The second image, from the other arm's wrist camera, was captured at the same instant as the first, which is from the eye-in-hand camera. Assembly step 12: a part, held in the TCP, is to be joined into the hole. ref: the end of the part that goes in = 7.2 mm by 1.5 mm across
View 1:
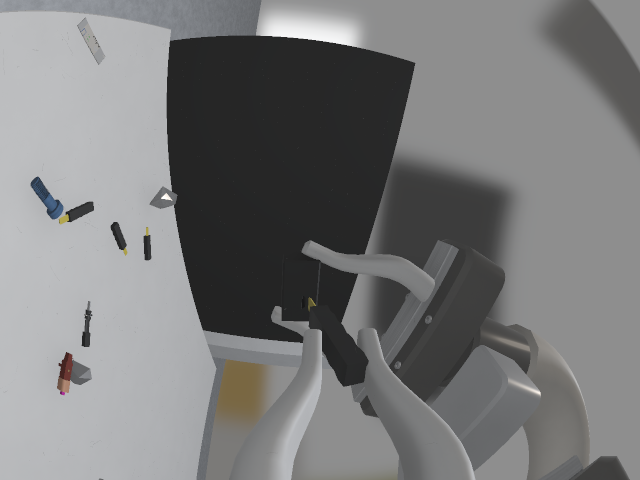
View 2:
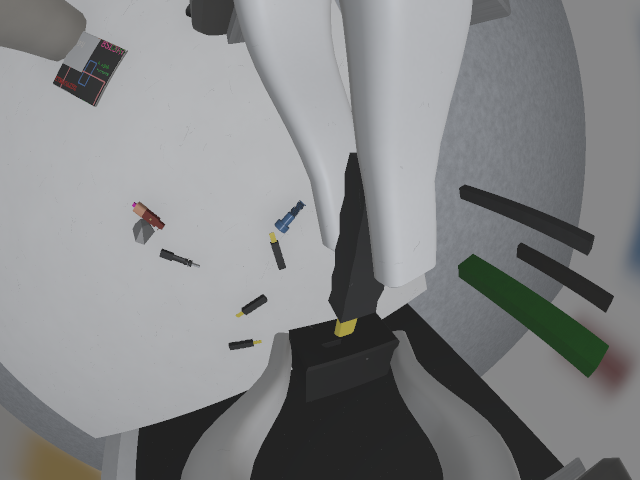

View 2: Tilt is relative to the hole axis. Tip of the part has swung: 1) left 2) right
1

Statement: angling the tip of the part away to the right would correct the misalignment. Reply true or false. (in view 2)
true

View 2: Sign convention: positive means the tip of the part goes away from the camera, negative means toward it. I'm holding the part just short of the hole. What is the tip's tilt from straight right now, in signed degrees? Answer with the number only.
10

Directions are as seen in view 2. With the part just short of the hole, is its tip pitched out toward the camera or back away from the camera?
Back away from the camera

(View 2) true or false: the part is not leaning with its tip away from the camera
false

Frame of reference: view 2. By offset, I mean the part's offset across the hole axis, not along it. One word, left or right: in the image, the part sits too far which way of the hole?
right

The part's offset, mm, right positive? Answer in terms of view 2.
3.5 mm
